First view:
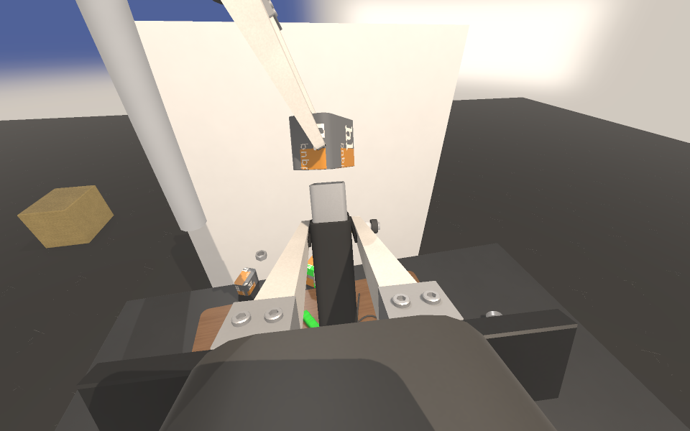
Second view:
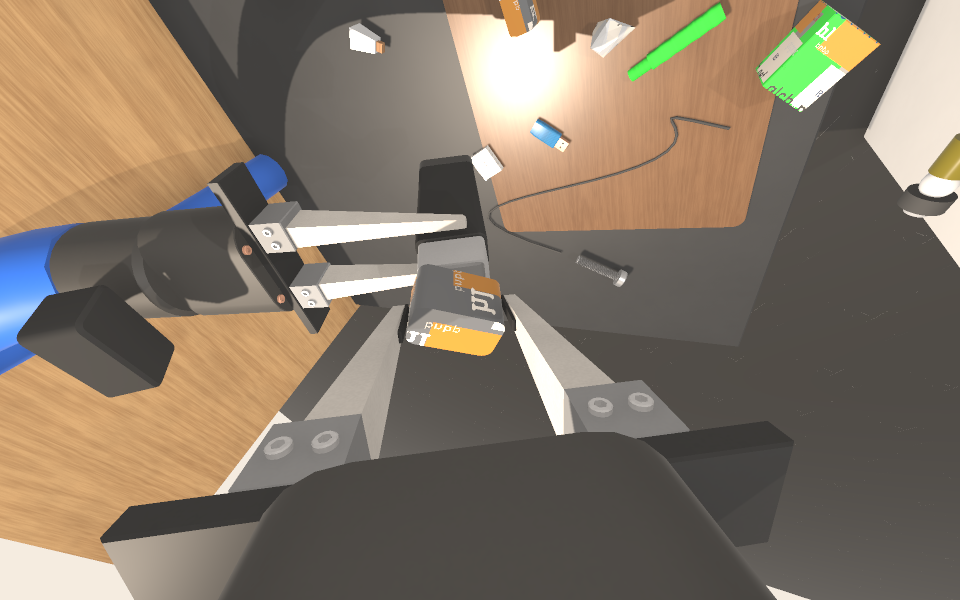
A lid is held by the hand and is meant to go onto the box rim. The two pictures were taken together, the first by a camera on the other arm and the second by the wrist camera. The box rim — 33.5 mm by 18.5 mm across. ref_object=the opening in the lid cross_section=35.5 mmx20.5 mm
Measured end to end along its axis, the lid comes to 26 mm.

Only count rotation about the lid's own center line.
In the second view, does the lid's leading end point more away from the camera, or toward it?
Away
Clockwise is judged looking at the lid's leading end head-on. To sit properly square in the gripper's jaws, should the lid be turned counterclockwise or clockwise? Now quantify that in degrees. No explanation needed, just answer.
Clockwise, 20.8°
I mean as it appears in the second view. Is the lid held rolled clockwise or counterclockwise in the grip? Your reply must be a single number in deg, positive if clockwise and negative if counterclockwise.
20.8
